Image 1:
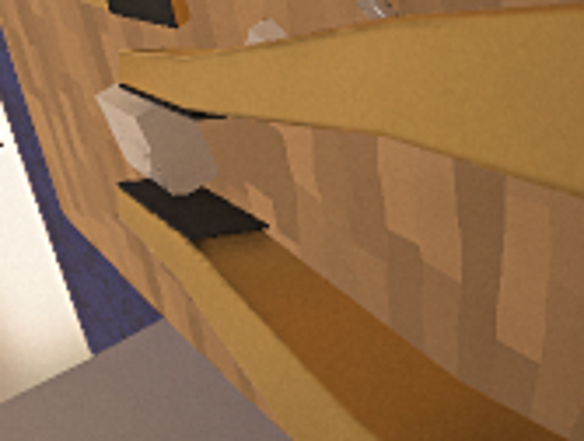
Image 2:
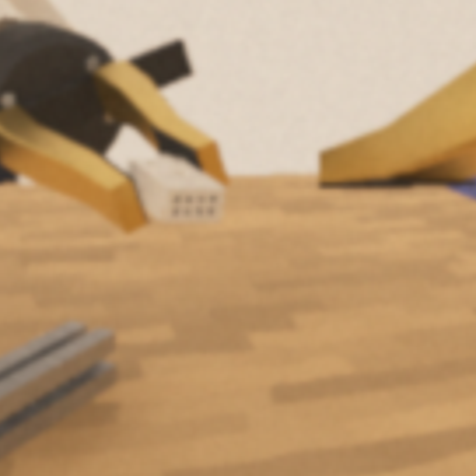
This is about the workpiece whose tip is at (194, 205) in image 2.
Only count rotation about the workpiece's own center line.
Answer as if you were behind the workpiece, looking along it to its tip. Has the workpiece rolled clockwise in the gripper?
No

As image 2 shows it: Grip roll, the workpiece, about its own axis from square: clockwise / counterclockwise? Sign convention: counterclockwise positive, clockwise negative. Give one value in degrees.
-26.3

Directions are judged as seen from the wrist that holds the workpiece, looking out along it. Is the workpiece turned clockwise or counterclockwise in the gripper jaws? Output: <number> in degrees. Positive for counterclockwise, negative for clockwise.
26.3

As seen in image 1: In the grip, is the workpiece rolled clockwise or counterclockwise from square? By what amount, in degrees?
26.3° counterclockwise
